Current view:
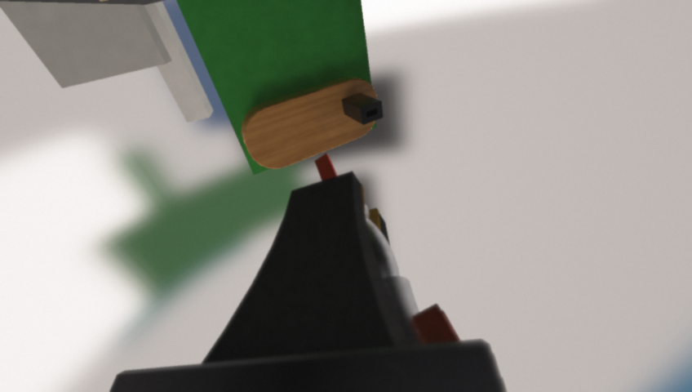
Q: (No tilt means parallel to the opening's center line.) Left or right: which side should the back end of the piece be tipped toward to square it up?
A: Right
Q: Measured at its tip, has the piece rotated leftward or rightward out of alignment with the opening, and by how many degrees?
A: Rightward, 8.6°
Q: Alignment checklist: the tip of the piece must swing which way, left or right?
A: left
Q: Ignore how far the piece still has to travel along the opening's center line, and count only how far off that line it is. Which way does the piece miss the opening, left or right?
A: left
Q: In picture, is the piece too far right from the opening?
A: No
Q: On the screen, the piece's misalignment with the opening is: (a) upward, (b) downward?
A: (b) downward
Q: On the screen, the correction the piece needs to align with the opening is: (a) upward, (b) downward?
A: (a) upward
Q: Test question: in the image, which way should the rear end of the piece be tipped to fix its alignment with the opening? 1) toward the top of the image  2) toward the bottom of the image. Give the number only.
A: 1
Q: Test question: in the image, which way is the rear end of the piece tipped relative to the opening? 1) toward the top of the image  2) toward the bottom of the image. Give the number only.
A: 2
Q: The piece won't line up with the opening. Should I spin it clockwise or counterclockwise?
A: Spin it 22.1° clockwise.
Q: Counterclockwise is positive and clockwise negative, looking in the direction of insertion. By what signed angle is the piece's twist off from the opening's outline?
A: +22.1°
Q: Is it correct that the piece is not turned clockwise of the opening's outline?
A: Yes
